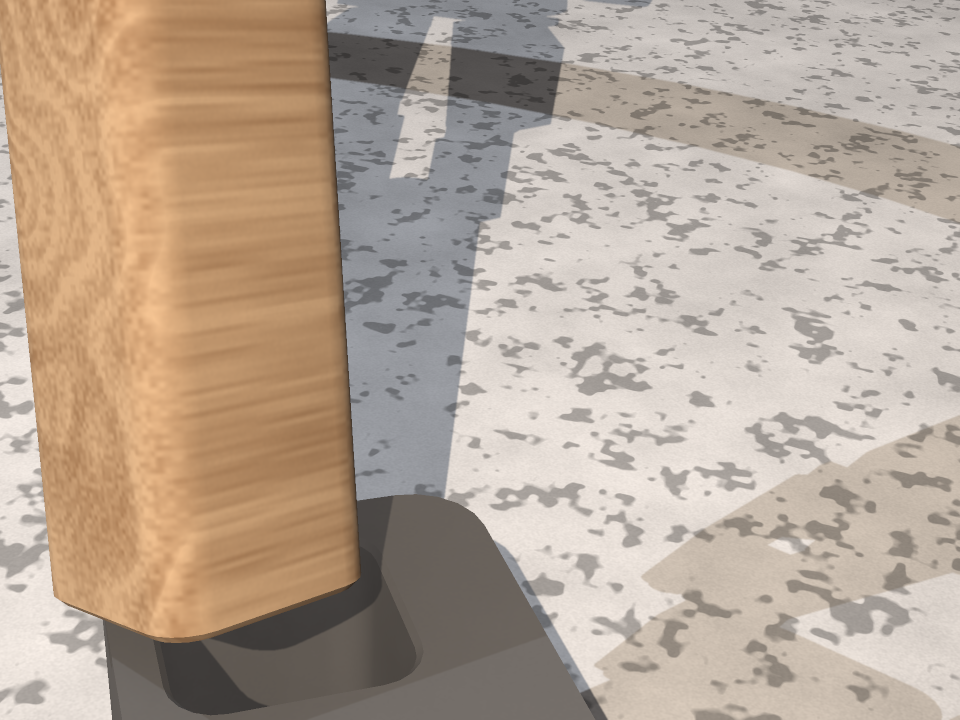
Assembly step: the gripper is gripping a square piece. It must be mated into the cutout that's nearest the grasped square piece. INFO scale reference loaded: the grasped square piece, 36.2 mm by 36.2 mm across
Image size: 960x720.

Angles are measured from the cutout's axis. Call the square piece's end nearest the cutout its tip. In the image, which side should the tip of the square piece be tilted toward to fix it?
Left
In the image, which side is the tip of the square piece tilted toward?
Right
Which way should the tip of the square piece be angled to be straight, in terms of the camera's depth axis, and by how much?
Away from the camera, 19°
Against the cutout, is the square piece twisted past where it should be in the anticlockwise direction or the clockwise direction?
anticlockwise
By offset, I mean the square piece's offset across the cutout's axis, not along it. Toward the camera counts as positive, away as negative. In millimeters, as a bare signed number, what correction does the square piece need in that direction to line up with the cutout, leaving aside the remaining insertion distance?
-2.1
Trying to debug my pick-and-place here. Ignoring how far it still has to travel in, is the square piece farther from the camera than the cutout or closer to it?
Closer
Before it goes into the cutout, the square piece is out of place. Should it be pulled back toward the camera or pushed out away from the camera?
Pushed out
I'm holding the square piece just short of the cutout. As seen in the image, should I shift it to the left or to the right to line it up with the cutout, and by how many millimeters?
To the right, 10.5 mm
